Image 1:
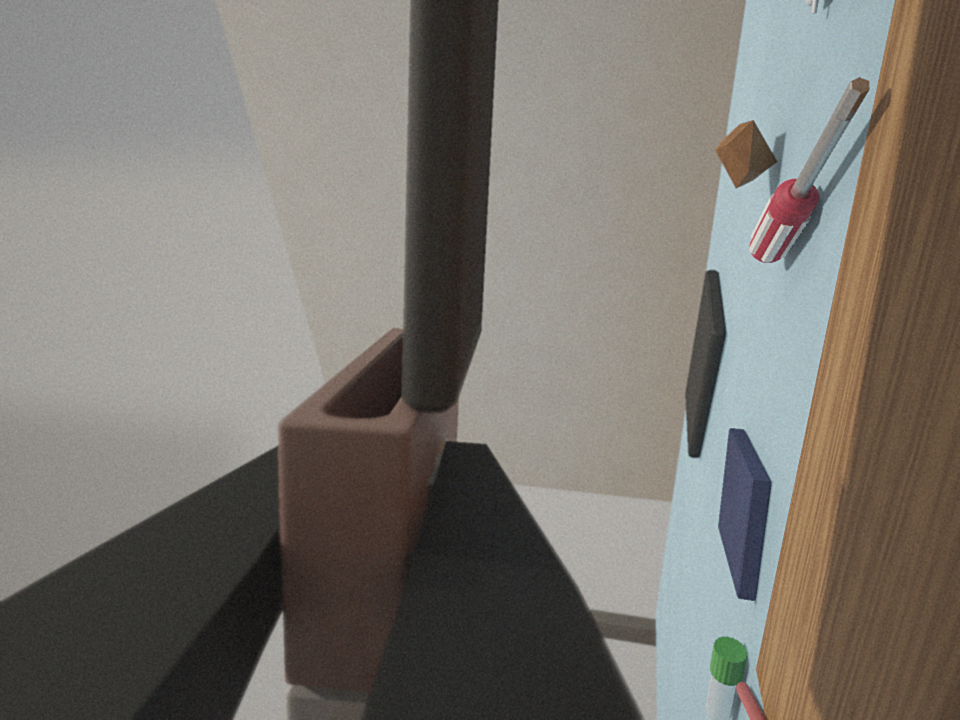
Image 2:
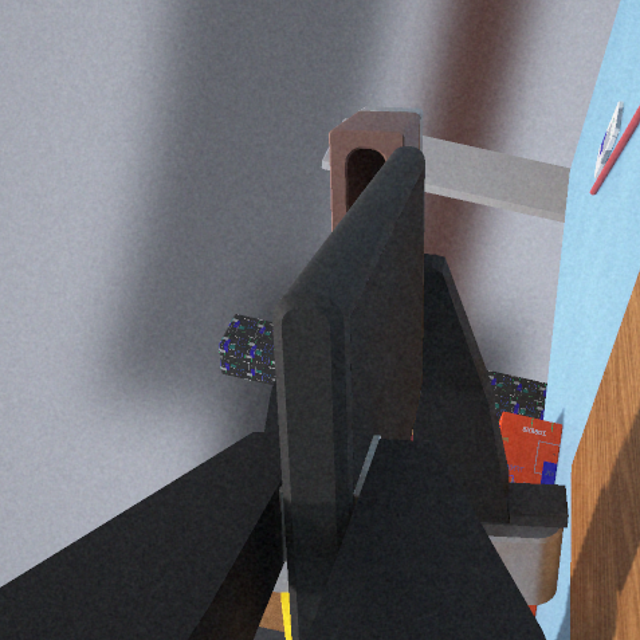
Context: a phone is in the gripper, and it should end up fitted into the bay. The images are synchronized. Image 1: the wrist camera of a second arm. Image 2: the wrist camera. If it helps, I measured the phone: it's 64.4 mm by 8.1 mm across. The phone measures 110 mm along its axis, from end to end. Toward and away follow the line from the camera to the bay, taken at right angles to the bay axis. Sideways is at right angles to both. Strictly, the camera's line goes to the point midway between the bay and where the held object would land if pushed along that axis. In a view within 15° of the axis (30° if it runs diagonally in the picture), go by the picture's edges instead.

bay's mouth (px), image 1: [397, 363]
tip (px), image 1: [451, 363]
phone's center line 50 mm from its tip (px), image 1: [462, 84]
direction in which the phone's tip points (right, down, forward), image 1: [-0.05, 0.97, 0.23]
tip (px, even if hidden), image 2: [408, 275]
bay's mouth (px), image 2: [368, 280]
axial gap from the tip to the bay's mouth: 0.1 mm
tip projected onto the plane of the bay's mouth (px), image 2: [408, 275]
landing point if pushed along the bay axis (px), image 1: [451, 364]
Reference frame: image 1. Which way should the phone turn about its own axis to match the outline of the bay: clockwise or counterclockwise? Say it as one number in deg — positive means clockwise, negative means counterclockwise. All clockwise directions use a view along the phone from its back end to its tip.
0
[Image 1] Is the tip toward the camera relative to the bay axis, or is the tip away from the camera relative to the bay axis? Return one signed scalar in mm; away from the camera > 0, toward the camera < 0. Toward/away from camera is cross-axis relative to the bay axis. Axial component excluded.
0.4
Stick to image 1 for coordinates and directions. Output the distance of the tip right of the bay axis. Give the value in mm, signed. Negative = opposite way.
10.3
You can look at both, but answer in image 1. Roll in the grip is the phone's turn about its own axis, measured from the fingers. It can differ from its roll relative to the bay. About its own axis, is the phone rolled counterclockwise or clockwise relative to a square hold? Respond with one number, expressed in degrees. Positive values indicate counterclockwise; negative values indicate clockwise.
0
